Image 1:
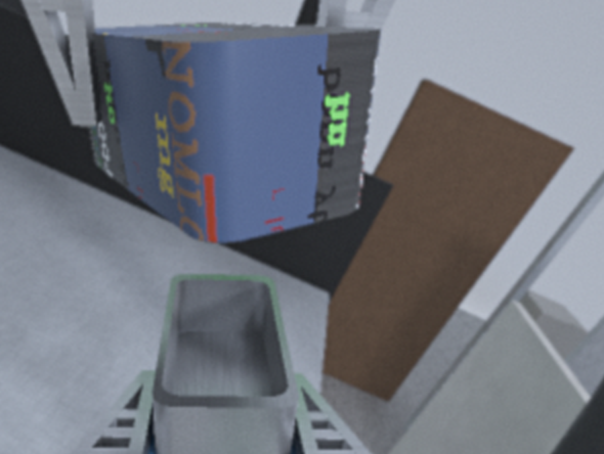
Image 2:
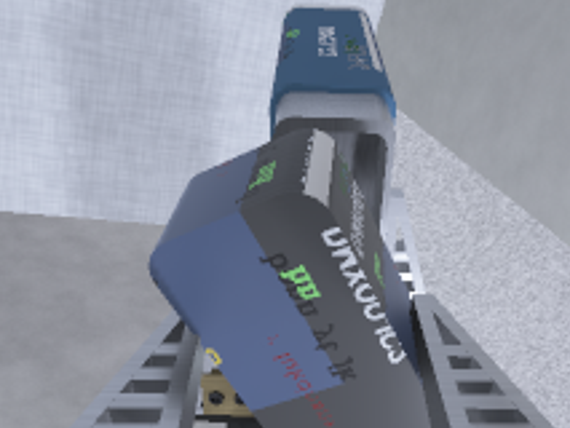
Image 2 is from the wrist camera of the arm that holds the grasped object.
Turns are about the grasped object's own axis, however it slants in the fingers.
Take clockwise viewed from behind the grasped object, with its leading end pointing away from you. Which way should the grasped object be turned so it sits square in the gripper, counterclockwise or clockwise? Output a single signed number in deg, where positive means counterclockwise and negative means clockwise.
-27
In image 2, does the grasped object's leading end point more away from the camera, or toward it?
away
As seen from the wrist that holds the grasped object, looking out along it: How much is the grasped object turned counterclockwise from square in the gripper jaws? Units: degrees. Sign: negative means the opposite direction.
27
